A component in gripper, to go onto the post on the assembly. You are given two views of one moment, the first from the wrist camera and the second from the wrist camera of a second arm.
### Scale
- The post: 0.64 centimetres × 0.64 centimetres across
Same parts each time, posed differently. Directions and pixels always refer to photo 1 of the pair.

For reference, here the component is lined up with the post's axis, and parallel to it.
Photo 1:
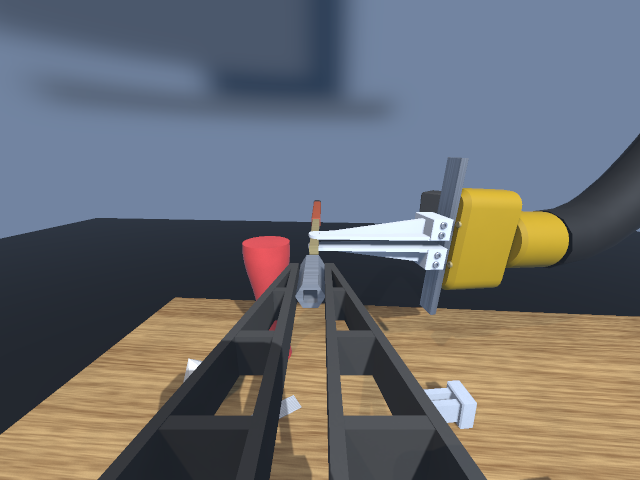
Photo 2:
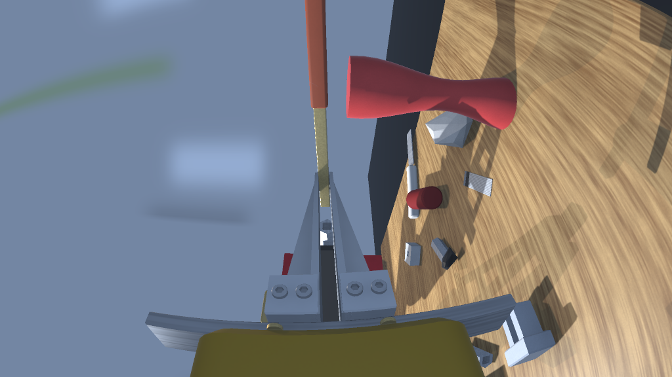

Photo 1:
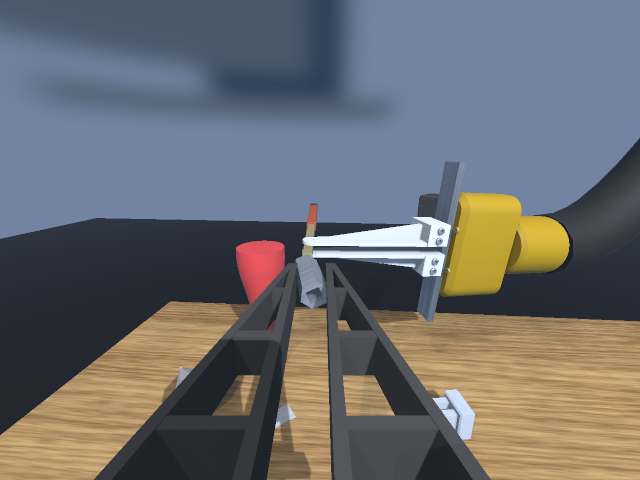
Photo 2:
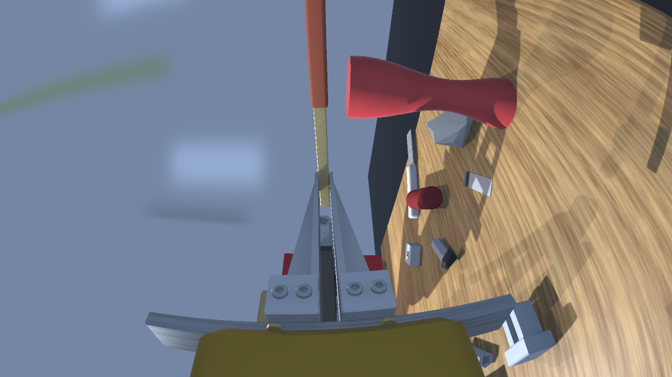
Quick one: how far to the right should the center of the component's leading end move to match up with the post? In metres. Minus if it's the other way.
0.0005
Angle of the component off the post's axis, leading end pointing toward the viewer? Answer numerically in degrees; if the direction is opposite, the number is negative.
-2.1
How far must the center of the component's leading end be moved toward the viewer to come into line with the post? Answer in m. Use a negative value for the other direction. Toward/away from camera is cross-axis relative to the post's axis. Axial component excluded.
-0.0025
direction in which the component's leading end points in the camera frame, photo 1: [-0.17, -0.29, 0.94]

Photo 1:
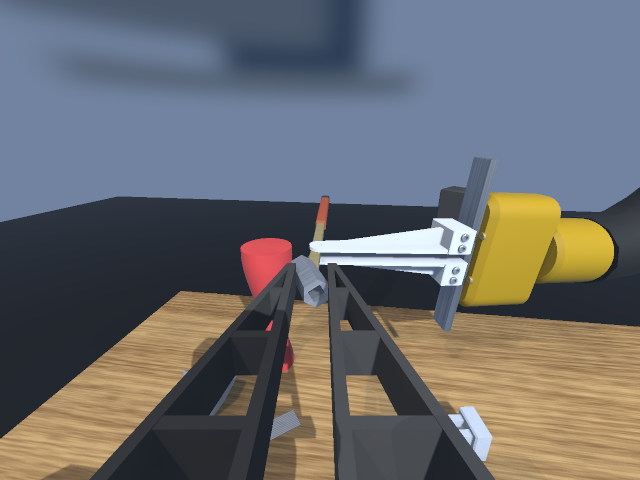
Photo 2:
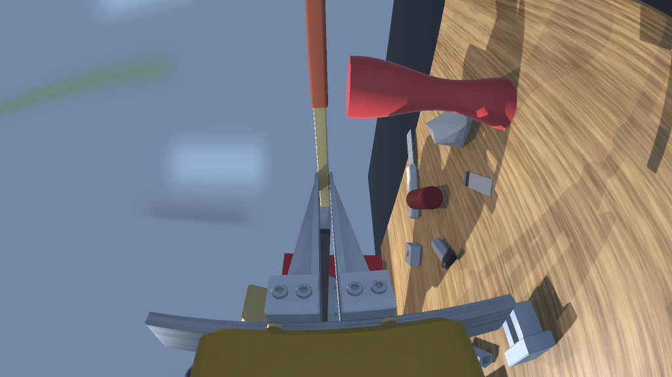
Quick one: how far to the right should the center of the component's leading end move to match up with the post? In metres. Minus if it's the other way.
0.0071
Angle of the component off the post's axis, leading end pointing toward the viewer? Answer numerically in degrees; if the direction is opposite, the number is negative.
-10.8
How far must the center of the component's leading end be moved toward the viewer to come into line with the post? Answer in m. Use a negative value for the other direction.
-0.0001
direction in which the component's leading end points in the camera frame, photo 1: [-0.27, -0.25, 0.93]
